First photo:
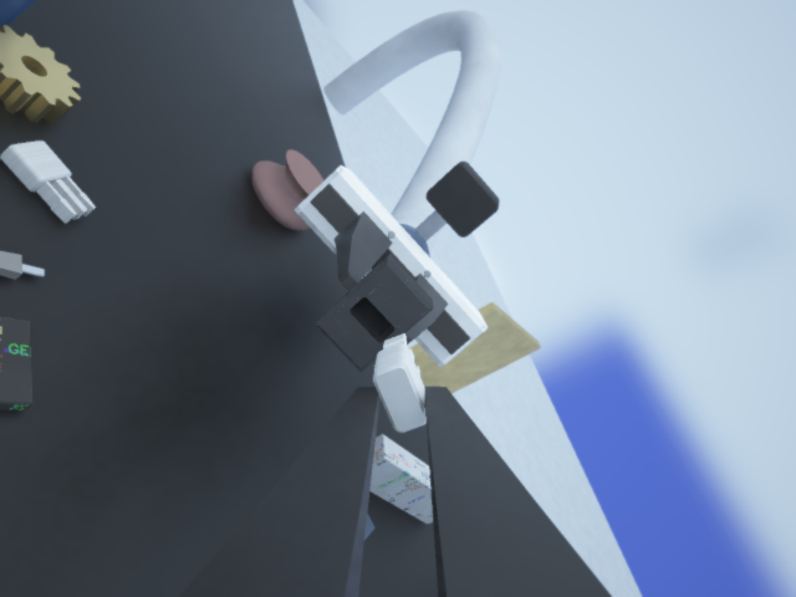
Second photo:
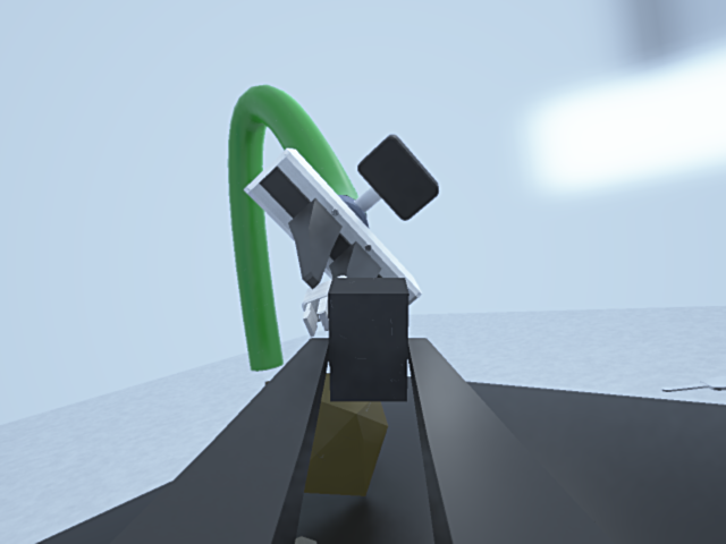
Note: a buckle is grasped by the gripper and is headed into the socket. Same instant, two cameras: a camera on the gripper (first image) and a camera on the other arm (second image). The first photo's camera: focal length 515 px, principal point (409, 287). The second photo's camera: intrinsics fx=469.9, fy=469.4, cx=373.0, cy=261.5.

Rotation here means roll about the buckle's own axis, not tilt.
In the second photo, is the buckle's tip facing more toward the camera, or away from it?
toward
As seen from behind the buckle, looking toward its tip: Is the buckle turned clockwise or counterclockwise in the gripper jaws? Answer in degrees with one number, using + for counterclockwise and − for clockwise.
21
